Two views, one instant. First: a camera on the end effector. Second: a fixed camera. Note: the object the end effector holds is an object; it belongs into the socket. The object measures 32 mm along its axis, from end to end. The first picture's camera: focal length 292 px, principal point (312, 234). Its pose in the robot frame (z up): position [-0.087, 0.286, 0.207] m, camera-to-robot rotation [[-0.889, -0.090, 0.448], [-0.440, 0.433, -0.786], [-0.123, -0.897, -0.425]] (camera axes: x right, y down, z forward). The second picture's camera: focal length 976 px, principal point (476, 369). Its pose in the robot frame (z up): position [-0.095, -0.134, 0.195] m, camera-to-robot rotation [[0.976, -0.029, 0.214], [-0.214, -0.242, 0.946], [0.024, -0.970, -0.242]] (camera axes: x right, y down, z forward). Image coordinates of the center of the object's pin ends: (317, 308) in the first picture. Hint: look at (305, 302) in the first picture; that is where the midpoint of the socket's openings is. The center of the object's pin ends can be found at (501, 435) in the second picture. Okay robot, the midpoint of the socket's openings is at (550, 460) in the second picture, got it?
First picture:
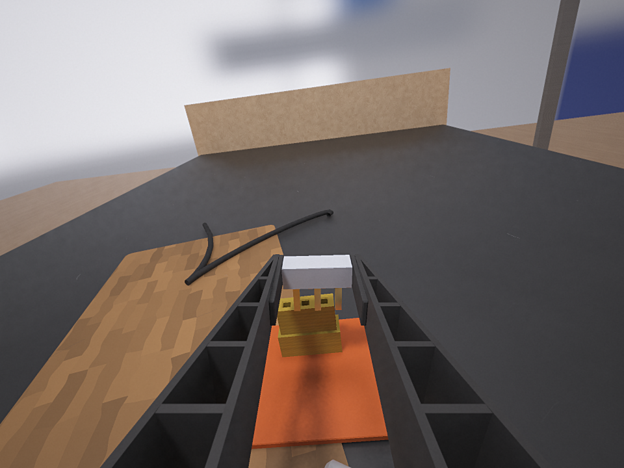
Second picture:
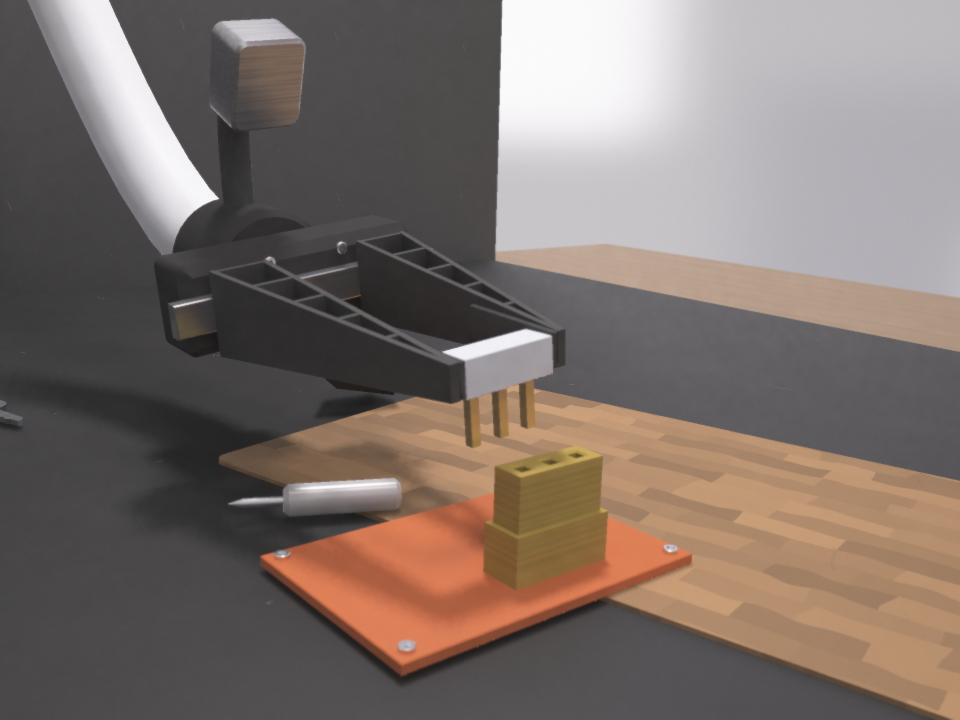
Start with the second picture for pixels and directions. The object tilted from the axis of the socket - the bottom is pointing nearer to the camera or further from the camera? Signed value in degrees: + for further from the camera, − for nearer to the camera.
+3.5

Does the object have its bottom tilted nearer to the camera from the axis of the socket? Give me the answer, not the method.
no

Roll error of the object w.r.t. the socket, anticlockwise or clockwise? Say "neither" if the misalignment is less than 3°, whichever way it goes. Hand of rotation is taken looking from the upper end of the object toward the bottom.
neither

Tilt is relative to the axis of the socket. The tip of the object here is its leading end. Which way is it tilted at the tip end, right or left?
right

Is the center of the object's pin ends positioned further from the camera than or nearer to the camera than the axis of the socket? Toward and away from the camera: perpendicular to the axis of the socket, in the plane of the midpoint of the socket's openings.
further

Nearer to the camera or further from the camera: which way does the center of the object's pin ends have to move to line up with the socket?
nearer
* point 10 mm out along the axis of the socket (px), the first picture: (302, 289)
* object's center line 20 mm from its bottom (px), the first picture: (317, 280)
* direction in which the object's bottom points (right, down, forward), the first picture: [0.03, 0.90, 0.43]
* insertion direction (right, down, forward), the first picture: [0.12, 0.90, 0.43]
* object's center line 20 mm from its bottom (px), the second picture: (498, 379)
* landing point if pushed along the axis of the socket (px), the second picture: (500, 453)
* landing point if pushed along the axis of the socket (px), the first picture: (319, 316)
